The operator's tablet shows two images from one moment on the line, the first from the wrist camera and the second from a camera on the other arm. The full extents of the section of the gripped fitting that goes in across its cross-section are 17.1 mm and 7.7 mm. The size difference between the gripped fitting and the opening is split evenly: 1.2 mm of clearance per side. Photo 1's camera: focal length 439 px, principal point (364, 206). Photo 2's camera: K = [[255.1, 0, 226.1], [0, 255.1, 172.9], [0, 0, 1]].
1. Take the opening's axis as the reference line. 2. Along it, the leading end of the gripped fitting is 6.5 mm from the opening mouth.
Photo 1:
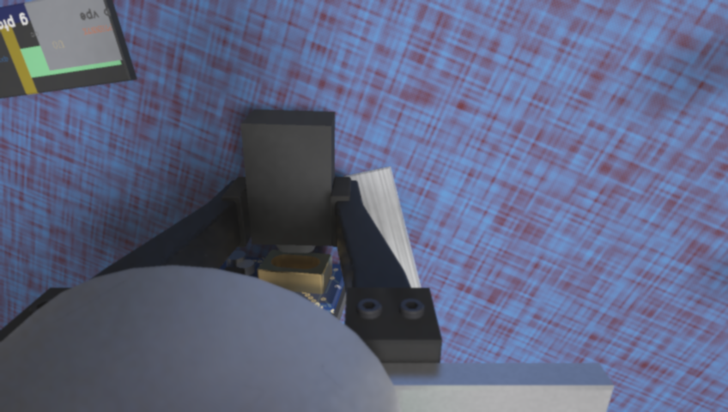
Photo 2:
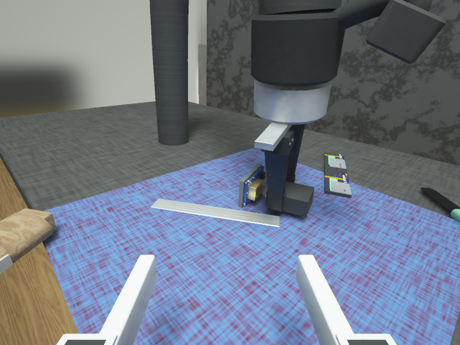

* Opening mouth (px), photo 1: (295, 261)
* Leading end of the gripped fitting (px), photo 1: (296, 248)
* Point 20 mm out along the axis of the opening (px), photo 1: (292, 214)
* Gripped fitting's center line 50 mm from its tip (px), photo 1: (290, 120)
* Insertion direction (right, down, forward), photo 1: [0.00, 0.92, 0.38]
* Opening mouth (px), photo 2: (259, 190)
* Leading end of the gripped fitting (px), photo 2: (264, 191)
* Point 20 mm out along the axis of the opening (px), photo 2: (276, 194)
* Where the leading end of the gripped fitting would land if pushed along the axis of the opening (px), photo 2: (259, 189)
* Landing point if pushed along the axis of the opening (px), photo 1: (297, 263)
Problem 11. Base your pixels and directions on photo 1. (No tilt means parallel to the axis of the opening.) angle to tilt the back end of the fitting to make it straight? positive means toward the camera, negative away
-3°
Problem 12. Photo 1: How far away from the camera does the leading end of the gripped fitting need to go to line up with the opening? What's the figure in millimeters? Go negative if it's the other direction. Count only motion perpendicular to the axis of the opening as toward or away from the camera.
1.6
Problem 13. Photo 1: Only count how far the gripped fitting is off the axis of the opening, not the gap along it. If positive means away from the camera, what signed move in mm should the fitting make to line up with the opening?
+1.6 mm
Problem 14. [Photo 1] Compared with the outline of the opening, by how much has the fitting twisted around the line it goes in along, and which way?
Anticlockwise, 9°.
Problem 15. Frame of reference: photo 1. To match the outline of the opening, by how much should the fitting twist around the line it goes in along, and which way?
Clockwise, 9°.
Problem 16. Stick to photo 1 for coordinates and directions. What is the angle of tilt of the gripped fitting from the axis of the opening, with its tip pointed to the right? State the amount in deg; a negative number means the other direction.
-1
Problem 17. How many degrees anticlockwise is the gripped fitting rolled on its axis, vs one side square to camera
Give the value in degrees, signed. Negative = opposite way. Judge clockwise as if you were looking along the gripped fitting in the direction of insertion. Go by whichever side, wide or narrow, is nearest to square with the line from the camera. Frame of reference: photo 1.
-9
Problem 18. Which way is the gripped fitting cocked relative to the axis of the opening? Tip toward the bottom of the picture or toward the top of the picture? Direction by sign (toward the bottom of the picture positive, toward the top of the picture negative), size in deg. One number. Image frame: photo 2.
1
